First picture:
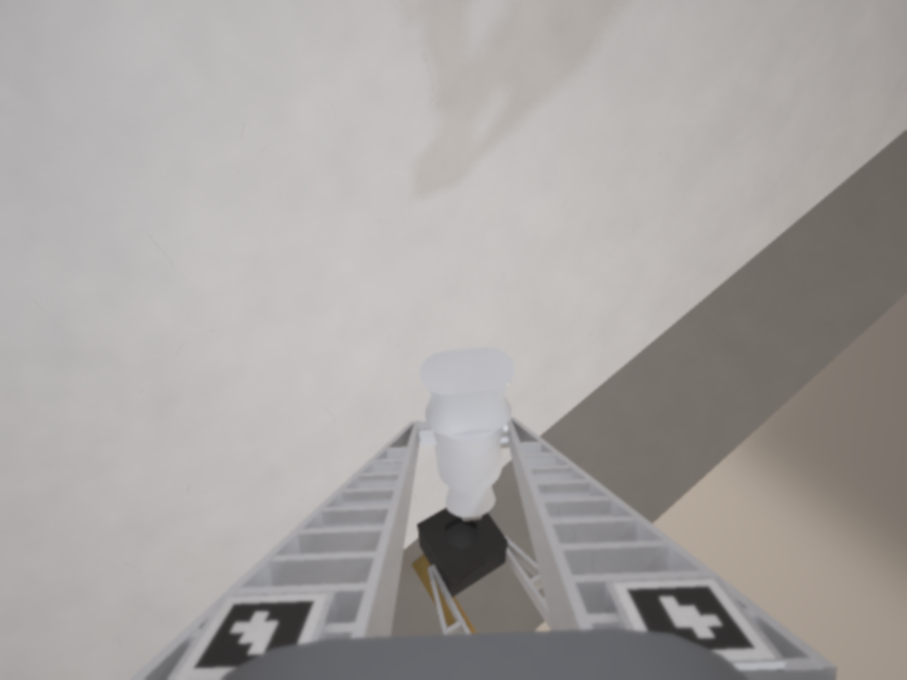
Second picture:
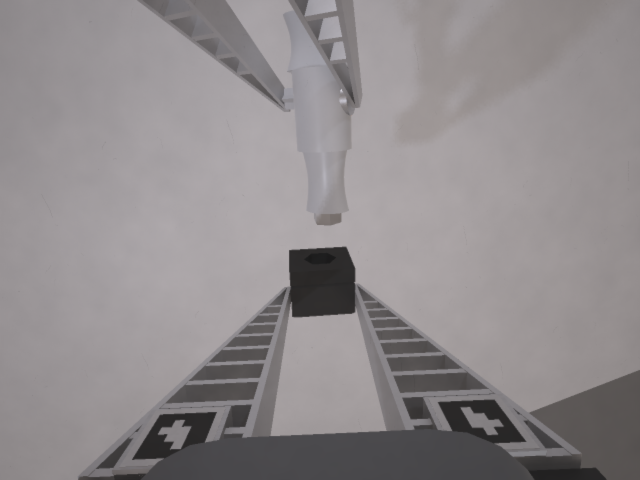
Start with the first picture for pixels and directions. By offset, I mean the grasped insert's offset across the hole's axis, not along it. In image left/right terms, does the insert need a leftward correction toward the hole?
Yes
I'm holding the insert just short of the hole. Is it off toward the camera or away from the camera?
It's off away from the camera.
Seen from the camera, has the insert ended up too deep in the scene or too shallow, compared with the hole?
Too deep
